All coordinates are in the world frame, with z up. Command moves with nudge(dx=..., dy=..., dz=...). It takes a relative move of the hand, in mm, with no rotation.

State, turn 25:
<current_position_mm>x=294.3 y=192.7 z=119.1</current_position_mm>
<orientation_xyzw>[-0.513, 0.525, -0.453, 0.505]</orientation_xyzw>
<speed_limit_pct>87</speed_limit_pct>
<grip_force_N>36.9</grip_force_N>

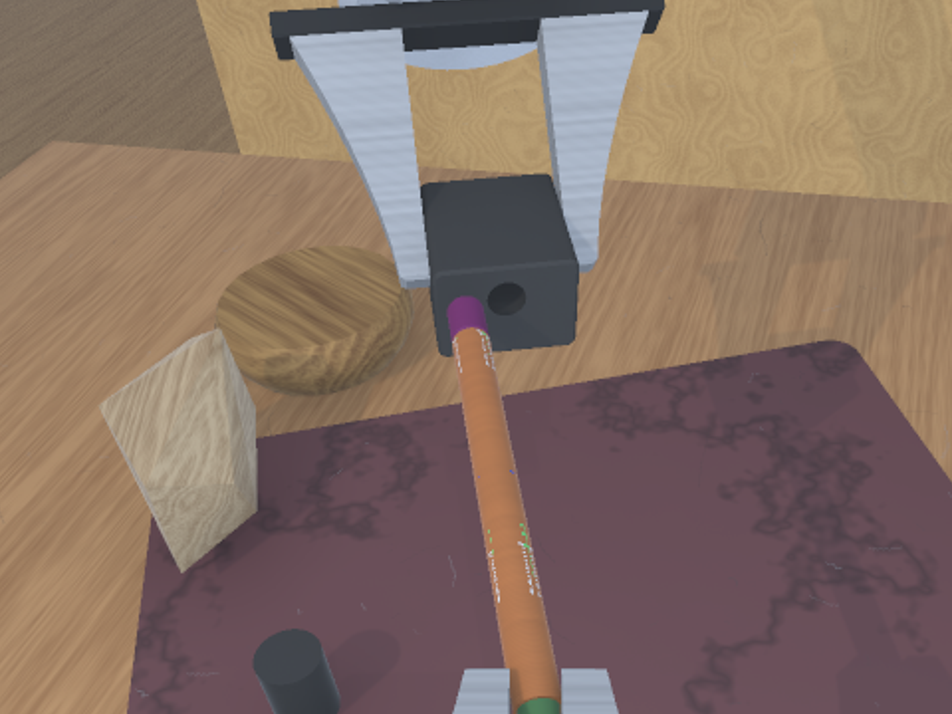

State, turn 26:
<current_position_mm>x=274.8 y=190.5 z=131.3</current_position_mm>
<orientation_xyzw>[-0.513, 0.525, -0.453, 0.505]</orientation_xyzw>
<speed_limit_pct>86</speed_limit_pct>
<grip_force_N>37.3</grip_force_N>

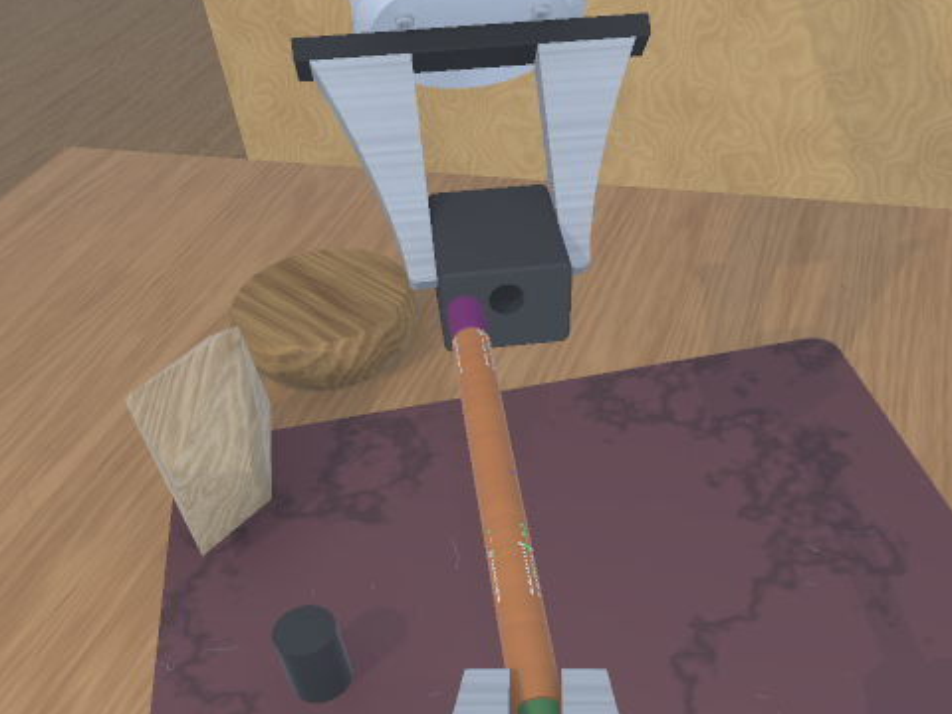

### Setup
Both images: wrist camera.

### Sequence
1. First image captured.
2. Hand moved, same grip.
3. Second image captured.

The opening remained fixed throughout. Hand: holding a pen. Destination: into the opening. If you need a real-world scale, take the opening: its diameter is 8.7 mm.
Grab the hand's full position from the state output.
x=274.8 y=190.5 z=131.3
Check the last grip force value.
37.3 N
